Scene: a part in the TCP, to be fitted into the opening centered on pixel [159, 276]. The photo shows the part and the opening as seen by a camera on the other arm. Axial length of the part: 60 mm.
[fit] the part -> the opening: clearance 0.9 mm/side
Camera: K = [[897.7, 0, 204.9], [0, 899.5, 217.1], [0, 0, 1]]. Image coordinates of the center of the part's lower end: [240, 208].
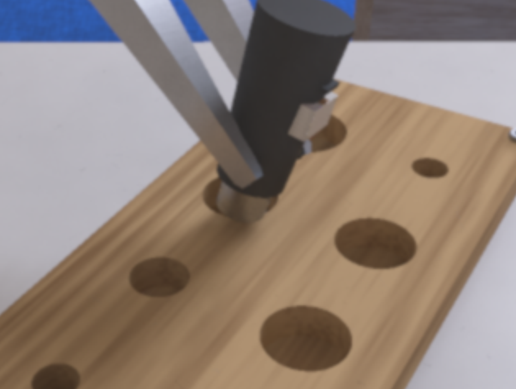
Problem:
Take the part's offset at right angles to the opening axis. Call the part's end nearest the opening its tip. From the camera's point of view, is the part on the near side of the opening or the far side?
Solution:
The far side.

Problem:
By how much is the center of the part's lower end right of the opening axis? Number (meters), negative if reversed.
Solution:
0.0222

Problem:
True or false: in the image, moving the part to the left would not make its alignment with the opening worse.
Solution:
True

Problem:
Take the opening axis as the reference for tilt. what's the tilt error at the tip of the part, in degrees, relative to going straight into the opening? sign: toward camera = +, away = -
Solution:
+2.4°

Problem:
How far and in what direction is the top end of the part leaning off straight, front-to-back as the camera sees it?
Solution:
2.4° away from the camera

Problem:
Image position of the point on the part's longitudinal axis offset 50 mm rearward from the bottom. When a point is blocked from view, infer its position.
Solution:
[294, 48]

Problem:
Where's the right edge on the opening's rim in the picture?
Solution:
[189, 276]

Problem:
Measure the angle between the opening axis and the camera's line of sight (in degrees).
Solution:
49.0 deg

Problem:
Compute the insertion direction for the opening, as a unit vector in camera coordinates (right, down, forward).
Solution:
[0.00, 0.80, 0.61]

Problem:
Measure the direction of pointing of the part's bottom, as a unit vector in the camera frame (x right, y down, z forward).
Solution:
[-0.25, 0.80, 0.55]

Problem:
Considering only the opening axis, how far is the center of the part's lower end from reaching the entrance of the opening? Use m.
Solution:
0.0038 m

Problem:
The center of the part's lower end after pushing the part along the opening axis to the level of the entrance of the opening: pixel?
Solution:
[240, 218]

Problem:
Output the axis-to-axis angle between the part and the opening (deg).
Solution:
14.7 deg
